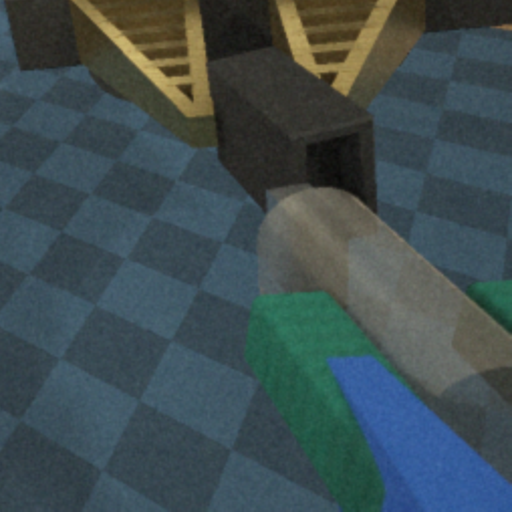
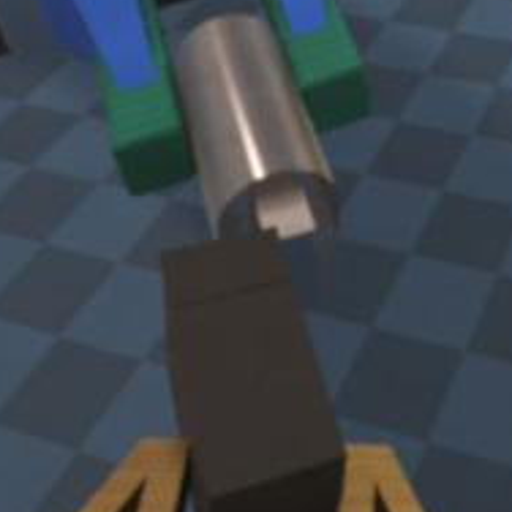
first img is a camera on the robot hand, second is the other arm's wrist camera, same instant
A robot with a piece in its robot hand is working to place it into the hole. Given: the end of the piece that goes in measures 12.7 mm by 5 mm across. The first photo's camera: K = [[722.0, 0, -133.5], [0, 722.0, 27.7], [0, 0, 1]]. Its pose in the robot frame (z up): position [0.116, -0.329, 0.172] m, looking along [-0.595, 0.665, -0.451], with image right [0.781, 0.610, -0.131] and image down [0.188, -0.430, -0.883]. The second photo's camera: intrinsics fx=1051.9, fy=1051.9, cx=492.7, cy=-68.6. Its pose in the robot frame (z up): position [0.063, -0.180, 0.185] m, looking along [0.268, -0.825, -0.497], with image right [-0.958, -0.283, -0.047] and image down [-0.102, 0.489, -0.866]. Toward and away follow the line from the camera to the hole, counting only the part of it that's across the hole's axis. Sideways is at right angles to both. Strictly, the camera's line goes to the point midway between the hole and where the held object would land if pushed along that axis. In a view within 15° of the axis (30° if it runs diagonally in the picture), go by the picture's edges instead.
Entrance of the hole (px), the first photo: (336, 187)
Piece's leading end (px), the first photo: (286, 226)
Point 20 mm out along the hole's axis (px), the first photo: (455, 294)
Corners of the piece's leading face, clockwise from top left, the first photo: (266, 189), (304, 182), (305, 260), (268, 267)
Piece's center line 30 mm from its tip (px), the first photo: (471, 429)
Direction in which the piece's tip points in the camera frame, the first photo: [0.00, -0.35, 0.94]
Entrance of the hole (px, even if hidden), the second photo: (219, 298)
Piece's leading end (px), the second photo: (293, 274)
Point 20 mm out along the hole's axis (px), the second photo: (184, 154)
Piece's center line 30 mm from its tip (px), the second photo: (233, 84)
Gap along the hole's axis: 2.4 mm
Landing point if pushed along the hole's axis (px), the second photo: (298, 293)
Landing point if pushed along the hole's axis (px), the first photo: (276, 215)
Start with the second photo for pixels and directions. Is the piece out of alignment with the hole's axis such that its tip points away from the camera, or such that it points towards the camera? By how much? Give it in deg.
0.0 degrees
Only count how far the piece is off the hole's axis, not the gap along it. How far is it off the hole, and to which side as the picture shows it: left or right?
7.3 mm to the right
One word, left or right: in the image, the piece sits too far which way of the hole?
right
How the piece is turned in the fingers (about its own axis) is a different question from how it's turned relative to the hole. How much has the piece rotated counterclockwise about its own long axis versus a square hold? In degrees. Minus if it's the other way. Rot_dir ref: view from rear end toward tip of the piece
8.3
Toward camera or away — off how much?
3.5 mm away from the camera.
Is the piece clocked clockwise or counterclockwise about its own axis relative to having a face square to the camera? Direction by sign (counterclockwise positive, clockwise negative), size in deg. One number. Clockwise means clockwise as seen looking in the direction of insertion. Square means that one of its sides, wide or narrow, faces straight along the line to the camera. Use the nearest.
8.8
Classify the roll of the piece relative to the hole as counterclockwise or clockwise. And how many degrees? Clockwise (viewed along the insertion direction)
Clockwise, 3.6 degrees
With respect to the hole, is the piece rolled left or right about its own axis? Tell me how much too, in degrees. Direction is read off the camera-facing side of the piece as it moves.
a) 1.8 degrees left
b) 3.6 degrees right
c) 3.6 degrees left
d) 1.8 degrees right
c
